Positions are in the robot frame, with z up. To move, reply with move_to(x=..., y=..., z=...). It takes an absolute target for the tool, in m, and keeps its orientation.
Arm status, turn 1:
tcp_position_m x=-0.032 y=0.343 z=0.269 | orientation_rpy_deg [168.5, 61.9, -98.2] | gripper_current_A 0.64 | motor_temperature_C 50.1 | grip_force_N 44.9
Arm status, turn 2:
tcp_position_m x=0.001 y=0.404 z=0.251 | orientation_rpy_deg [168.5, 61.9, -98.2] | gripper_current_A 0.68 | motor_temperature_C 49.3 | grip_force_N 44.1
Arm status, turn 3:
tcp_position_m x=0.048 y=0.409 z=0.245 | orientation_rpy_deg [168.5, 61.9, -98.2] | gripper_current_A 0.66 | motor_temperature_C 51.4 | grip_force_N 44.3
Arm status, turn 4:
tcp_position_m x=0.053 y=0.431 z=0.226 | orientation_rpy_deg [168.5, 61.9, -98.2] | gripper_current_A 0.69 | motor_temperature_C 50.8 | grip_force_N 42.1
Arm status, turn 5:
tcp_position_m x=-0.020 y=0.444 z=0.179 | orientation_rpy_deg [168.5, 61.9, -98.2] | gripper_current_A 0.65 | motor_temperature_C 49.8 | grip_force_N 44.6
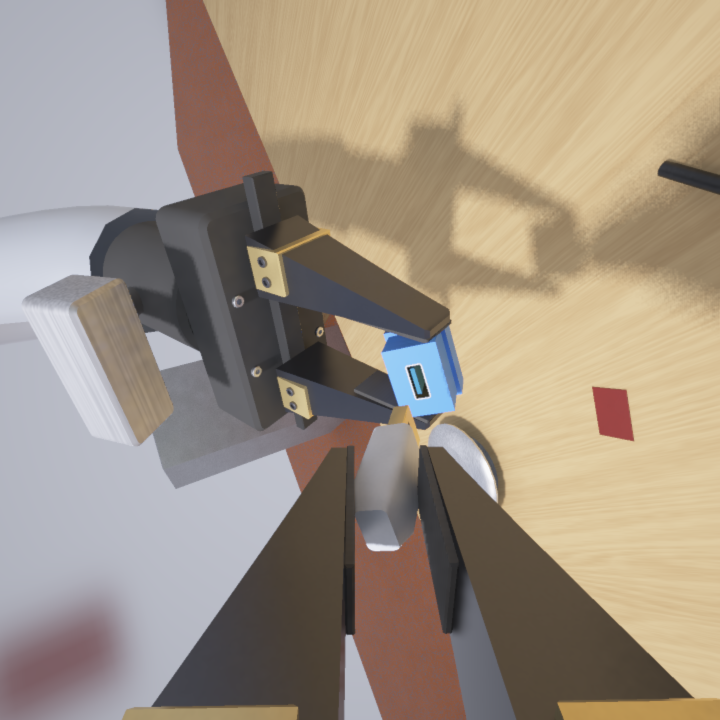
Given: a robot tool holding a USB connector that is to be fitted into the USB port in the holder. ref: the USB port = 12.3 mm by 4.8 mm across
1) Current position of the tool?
x=-0.020 y=0.444 z=0.179

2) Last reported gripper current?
0.65 A

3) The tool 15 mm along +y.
move_to(x=-0.020, y=0.459, z=0.179)

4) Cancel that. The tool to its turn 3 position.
move_to(x=0.048, y=0.409, z=0.245)
